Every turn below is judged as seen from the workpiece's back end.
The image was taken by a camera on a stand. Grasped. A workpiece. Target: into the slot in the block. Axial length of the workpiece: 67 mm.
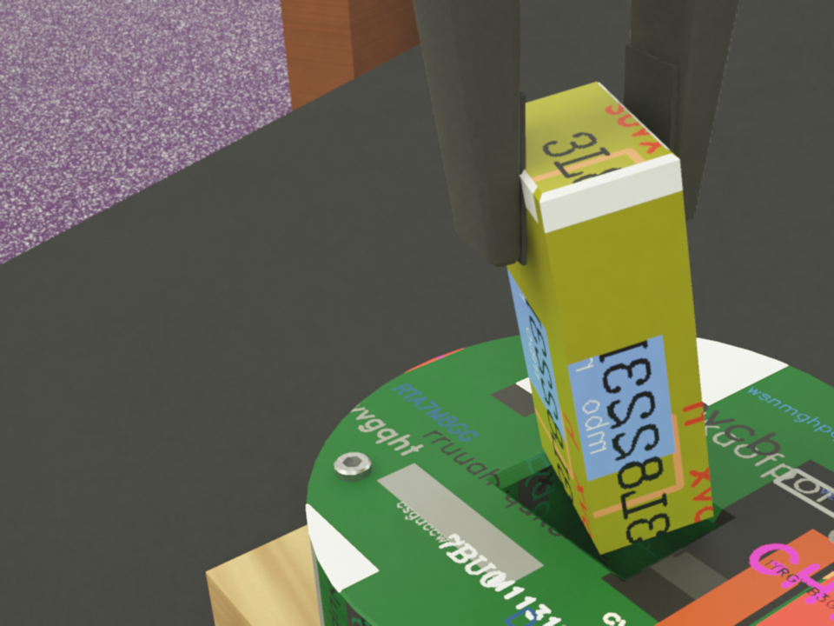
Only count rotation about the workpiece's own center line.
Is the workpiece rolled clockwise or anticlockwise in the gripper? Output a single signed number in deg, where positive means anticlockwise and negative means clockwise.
-9.2
